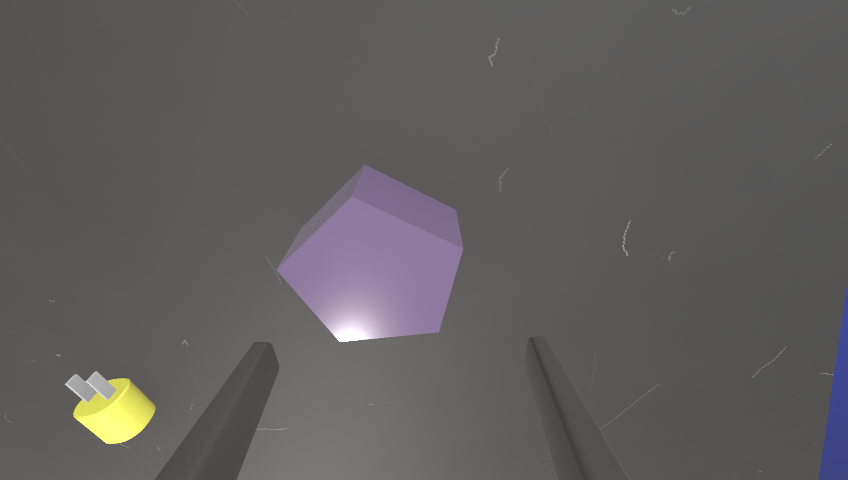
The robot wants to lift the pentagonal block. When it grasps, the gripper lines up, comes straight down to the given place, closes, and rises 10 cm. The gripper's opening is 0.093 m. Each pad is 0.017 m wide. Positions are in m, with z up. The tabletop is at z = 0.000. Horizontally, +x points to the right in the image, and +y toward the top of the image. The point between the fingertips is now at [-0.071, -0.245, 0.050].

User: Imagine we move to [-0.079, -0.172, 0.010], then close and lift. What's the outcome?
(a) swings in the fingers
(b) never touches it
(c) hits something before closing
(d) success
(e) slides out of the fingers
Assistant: b
